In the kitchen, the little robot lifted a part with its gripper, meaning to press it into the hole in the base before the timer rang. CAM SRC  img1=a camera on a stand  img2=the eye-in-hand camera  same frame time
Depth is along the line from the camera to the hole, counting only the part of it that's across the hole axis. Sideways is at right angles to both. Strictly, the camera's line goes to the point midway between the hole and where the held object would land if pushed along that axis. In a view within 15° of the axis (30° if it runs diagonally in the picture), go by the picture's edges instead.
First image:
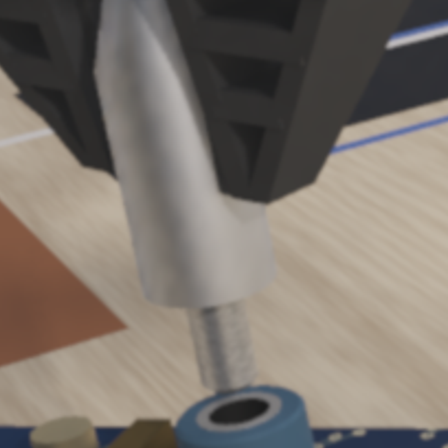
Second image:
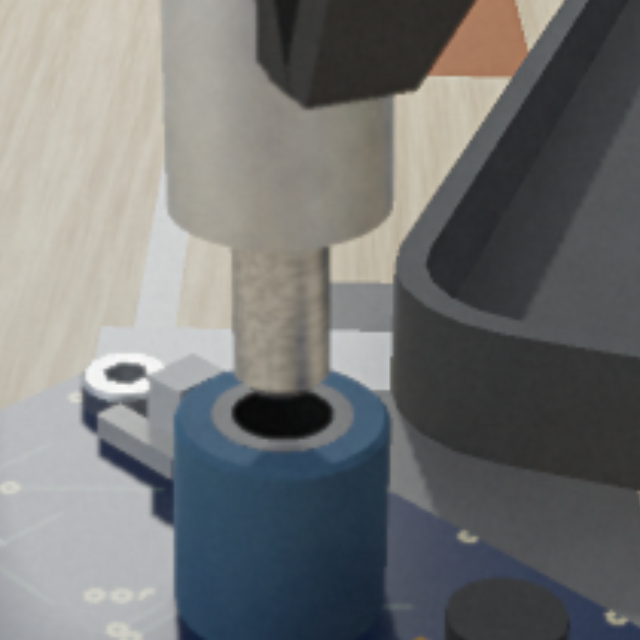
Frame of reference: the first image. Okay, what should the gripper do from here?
Shift the part 0.0008 m to the near side. Then guide it straight in.
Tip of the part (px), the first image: (231, 385)
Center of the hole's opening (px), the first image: (239, 411)
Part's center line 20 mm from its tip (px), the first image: (192, 193)
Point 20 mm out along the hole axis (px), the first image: (194, 222)
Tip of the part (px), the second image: (282, 380)
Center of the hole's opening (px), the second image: (282, 413)
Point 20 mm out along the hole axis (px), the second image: (288, 89)
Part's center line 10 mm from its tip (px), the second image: (280, 218)
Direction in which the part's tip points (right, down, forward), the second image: [0.00, 0.94, 0.33]
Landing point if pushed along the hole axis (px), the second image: (281, 421)
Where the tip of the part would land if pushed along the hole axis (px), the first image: (237, 408)
